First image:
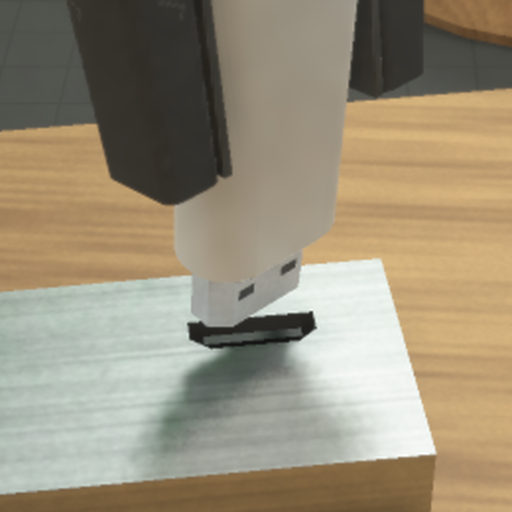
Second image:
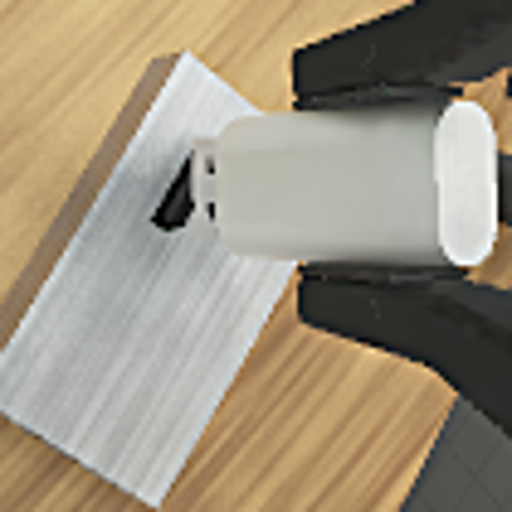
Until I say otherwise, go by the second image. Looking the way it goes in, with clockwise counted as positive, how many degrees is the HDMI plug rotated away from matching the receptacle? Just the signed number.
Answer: -36

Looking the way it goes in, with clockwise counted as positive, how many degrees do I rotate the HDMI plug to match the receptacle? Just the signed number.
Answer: +36

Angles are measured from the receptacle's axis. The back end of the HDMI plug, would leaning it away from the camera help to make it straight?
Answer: No

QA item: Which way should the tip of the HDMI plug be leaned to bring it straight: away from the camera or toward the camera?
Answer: The tip should be leaned 5° away from the camera.

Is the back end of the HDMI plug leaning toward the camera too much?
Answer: No
